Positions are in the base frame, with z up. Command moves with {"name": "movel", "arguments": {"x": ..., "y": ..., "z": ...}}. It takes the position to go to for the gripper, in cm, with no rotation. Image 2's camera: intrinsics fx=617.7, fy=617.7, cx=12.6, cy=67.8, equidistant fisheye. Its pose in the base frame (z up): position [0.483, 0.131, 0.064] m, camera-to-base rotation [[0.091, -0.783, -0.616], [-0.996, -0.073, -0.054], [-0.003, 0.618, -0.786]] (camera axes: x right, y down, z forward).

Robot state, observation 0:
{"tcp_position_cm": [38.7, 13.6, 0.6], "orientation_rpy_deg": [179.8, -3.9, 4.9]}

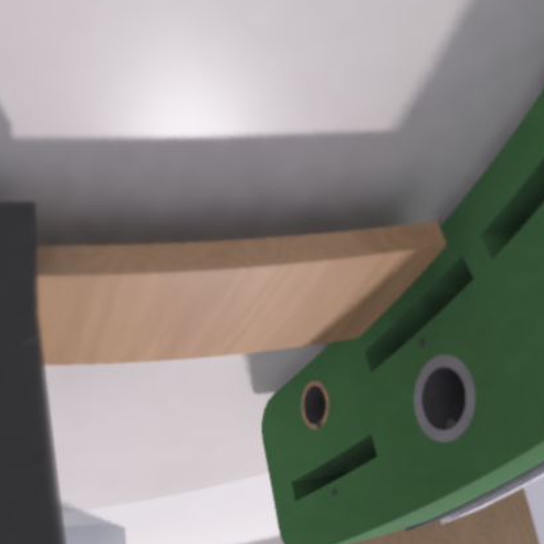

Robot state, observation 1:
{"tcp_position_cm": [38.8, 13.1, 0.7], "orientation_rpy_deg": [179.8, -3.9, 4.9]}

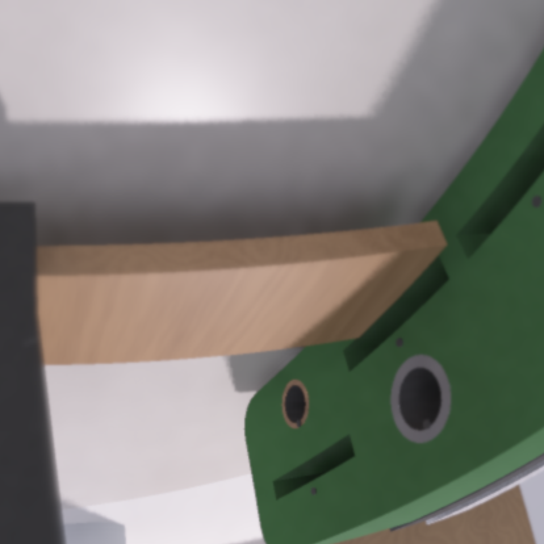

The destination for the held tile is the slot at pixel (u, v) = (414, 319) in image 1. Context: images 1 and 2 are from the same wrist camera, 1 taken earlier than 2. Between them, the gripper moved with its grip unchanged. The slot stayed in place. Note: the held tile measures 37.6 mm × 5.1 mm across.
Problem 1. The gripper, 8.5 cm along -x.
{"name": "movel", "arguments": {"x": 30.3, "y": 13.1, "z": 0.7}}
